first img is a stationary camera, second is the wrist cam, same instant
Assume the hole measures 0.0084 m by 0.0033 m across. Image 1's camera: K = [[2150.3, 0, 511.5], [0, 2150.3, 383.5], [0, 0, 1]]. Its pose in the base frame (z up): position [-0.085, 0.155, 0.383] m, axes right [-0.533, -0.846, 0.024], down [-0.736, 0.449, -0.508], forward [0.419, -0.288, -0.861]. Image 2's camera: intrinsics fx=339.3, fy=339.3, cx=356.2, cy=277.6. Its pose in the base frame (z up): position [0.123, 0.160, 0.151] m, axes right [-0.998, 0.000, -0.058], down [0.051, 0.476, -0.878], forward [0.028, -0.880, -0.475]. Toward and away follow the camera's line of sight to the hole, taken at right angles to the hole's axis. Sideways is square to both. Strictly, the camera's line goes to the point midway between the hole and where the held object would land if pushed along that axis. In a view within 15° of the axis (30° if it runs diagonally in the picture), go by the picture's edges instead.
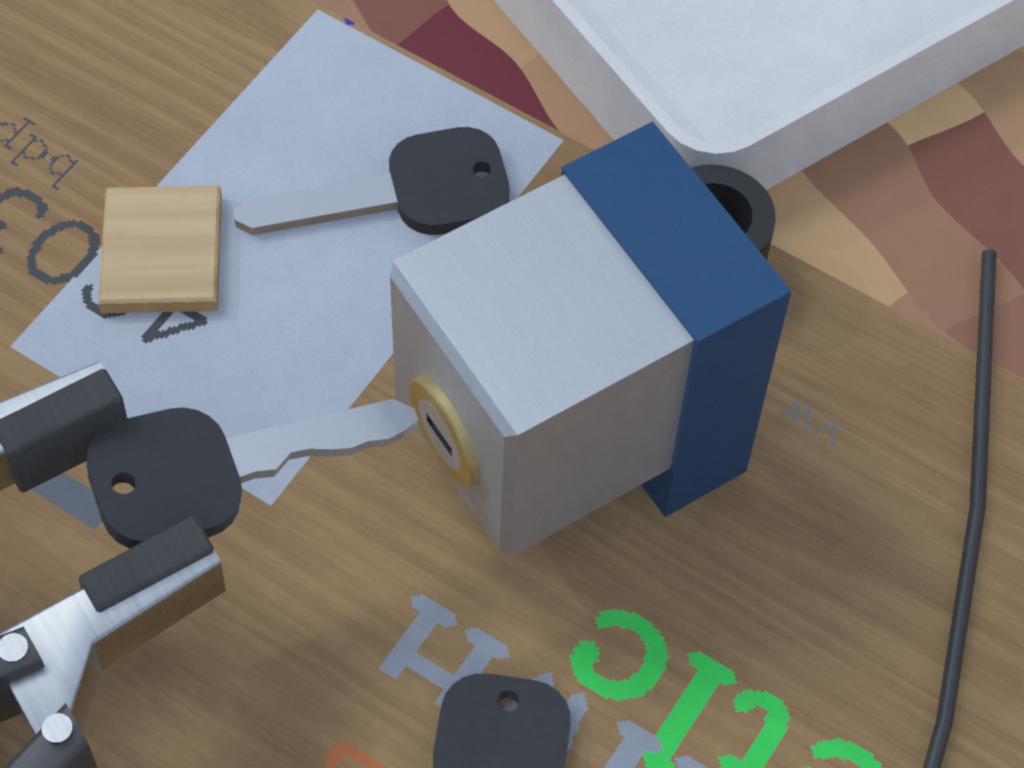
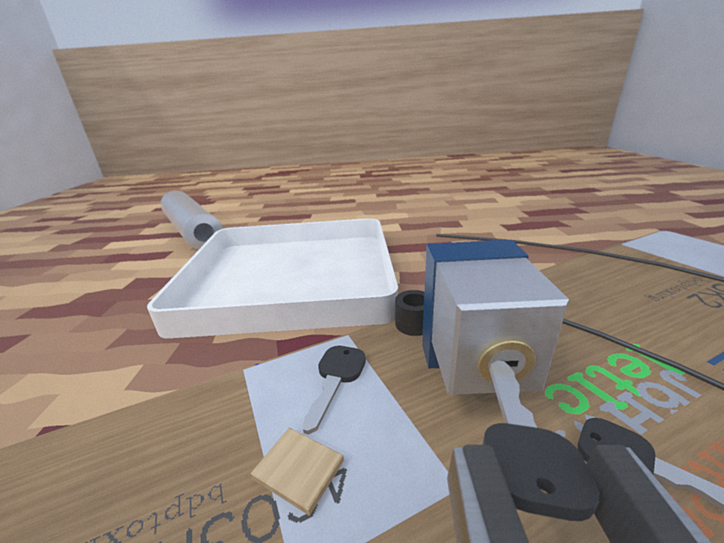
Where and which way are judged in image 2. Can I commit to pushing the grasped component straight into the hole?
No. Swing the grasped component's rear end 5° right and 13° away from the camera, pivoting on its tip. Roll it 3° counterclockwise, as seen from its rear end. Shift the grasped component 2 mm right and 4 mm away from the camera. Then push it straight in.

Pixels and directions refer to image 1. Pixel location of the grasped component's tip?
(415,417)

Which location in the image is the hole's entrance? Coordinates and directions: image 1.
(439,434)

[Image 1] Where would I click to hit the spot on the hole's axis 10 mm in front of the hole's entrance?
(389,461)

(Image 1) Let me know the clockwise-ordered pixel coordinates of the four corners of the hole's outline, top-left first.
(426,412), (452,448), (452,457), (426,421)

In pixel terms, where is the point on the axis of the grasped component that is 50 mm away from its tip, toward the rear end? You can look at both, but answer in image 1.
(132,486)

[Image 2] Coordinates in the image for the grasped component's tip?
(499,364)

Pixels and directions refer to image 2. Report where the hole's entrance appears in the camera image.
(506,363)

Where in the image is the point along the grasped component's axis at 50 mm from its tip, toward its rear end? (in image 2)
(541,485)

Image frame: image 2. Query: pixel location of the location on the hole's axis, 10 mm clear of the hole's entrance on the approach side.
(517,383)

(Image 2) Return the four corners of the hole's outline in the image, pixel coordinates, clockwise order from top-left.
(496,361), (518,360), (517,366), (495,367)

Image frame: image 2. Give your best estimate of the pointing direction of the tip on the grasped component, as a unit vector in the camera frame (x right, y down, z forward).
[0.19, -0.33, 0.92]

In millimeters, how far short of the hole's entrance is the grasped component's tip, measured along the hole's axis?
2 mm

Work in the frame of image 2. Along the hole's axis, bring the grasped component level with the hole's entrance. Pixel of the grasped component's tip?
(497,359)

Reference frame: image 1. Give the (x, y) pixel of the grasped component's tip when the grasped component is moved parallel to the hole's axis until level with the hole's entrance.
(427,411)

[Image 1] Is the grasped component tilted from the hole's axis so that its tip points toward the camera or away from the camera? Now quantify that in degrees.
away, 4°
